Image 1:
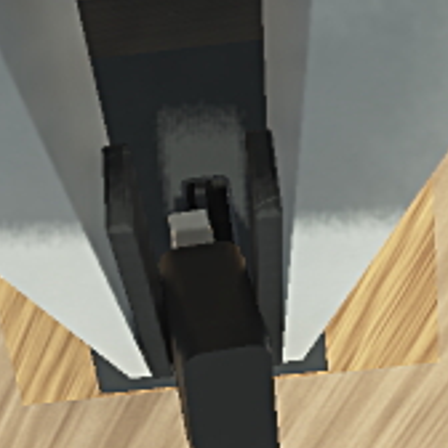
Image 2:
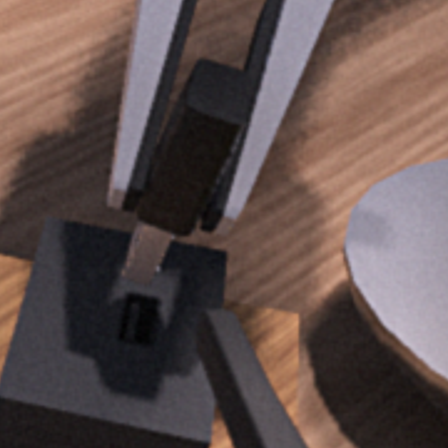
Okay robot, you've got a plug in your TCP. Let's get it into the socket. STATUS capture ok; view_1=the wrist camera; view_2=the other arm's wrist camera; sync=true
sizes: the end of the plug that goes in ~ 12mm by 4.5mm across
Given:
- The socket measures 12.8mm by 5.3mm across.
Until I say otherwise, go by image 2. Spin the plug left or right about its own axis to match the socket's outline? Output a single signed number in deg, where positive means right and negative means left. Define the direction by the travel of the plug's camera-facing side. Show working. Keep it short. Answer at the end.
Across its tip, its midline runs from (127, 256) to (153, 266)
Matched to the socket, that would run from (127, 257) to (154, 266)
So it's rolled about 2° left
Final answer: 2

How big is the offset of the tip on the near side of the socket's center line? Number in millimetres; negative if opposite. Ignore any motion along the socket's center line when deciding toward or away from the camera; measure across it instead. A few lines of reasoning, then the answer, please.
Image 2: tip at (140, 261), socket at (139, 318)
Image 1: tip at (192, 253), socket at (211, 223)
Let g be the gap along the axis, d the offset away from image 2's camera, and s the offset to the right in image 2
s ≈ -2.1 mm
In image 2 it looks 8.9 mm out along the axis: 0.79 g + 0.61 d = 8.9
In image 1 it looks 3.7 mm out along the axis: 0.49 g - 0.87 d - 0.09 s = 3.7
Solving: g = 10.0 mm, d = 1.6 mm
Final answer: -1.6

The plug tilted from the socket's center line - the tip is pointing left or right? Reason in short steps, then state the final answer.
Tip at (140, 261)
30 mm back along its center line: (215, 101)
If it were straight, that would be at (184, 92)
The difference has a component of 32.5 px right
At about 7.19 px/mm, that's 32.5 / 7.19 = 4.5 mm
Its back end leans asin(4.5 / 30) = 9° that way, so its tip points left
Final answer: Left
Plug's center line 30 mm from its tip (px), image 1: (230, 405)
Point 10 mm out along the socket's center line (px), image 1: (210, 263)
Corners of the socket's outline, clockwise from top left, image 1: (184, 183), (225, 178), (237, 262), (197, 267)
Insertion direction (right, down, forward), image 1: [-0.02, -0.49, 0.87]
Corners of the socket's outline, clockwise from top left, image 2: (127, 292), (158, 299), (151, 346), (118, 339)
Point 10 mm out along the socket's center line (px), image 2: (152, 270)
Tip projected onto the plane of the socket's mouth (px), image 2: (128, 310)
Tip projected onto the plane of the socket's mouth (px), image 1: (193, 214)
